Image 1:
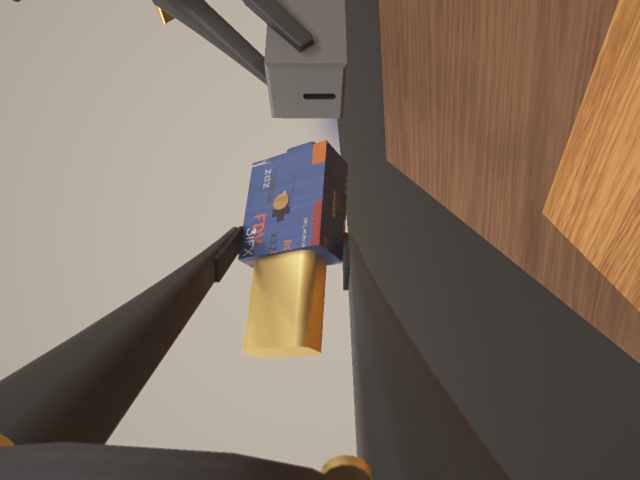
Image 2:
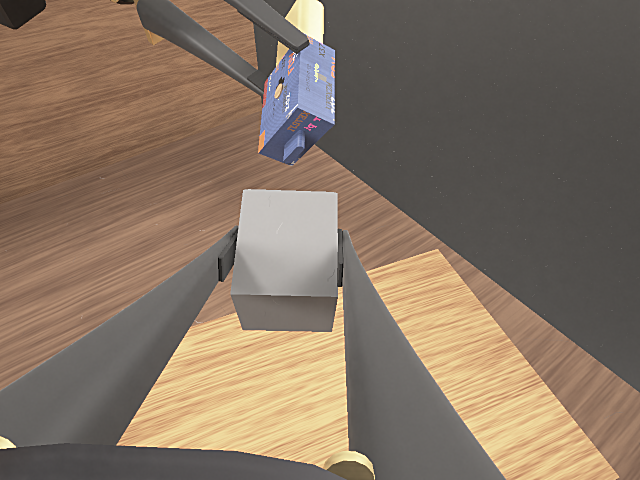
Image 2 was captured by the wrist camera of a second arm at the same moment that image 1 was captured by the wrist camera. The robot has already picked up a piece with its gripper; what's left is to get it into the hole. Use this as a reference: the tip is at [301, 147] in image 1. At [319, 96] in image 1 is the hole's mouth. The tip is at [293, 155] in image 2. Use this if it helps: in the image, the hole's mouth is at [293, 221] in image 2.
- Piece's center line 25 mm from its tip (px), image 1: [296, 199]
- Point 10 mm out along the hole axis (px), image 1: [319, 114]
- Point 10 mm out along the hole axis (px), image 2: [294, 201]
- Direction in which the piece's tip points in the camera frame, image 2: [-0.01, 0.89, -0.45]
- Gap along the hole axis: 2.82 cm
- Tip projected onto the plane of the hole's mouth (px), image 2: [290, 211]
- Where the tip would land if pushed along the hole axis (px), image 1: [302, 94]
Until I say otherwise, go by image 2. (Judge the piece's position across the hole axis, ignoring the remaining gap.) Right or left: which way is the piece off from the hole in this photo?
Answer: It's off to the left.
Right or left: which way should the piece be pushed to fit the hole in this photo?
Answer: It should be pushed to the right.
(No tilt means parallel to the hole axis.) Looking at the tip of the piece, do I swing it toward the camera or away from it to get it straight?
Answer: Toward
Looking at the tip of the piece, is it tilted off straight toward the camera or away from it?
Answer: Away
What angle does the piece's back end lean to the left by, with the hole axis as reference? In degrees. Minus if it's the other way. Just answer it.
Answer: 0
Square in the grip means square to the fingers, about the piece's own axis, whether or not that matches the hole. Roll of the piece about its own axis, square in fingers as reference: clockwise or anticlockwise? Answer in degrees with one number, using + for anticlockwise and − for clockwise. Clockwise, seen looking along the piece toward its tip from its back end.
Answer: +31
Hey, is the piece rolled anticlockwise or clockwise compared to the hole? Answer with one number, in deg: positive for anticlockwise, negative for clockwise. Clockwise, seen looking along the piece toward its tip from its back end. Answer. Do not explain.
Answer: +31
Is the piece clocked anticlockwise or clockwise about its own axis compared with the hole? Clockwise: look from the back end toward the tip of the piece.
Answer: Anticlockwise
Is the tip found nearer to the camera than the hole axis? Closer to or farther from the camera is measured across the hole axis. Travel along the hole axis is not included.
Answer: Yes
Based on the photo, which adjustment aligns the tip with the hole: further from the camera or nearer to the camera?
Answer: Further
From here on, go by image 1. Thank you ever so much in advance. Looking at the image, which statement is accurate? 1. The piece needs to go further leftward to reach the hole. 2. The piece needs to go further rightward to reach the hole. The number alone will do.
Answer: 2
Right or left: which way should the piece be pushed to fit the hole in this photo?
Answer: It should be pushed to the right.
